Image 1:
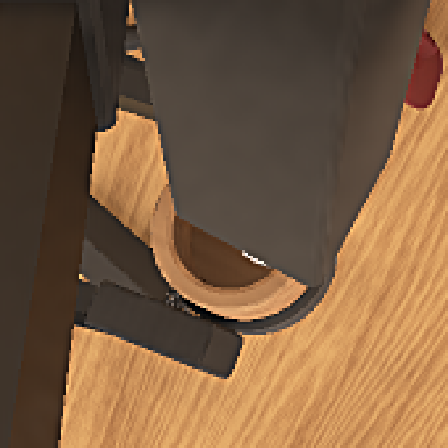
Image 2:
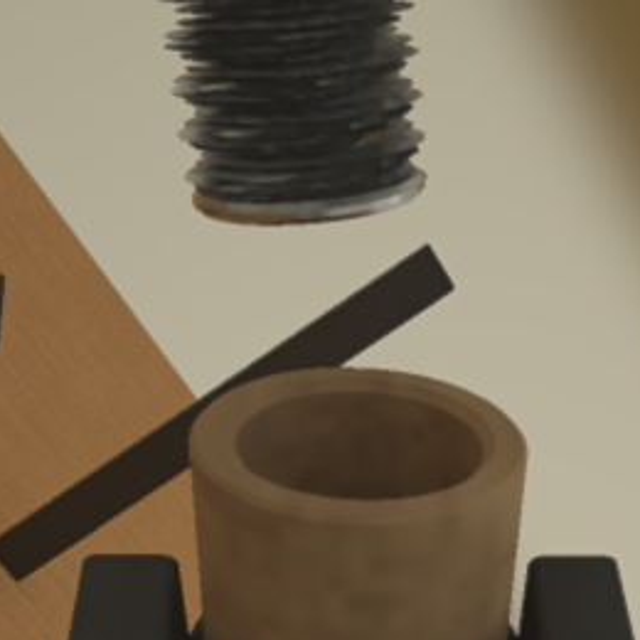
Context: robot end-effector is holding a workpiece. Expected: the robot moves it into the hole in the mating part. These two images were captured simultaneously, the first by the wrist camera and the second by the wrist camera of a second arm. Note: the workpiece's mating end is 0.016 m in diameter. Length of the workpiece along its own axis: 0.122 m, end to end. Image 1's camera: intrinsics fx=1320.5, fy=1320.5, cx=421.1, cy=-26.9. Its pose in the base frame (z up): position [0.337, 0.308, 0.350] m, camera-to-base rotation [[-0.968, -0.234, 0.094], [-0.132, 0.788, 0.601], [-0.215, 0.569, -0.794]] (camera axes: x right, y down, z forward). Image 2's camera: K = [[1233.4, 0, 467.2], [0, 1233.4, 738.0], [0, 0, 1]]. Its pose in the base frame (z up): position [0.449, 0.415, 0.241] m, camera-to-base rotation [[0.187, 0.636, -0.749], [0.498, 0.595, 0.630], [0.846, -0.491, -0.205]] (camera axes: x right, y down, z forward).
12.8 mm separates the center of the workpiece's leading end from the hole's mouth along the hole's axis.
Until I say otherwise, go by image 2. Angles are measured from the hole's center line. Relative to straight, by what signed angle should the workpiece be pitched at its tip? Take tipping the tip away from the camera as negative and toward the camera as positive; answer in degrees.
-5°

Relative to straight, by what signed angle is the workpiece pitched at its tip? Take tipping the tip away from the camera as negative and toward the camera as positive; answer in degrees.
+5°

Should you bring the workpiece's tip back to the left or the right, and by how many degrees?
The left, 7°

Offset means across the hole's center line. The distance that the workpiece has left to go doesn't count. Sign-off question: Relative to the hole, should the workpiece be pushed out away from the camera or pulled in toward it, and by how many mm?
In toward the camera, 8.0 mm

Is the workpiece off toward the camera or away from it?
away
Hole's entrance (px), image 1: (231,226)
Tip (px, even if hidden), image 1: (283,210)
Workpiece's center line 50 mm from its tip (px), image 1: (288,88)
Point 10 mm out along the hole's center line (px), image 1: (220,216)
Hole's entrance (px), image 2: (360,433)
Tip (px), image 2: (310,198)
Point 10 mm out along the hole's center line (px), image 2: (363,287)
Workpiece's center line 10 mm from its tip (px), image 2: (289,25)
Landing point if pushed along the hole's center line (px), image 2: (311,383)
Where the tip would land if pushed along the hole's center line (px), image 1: (293,224)
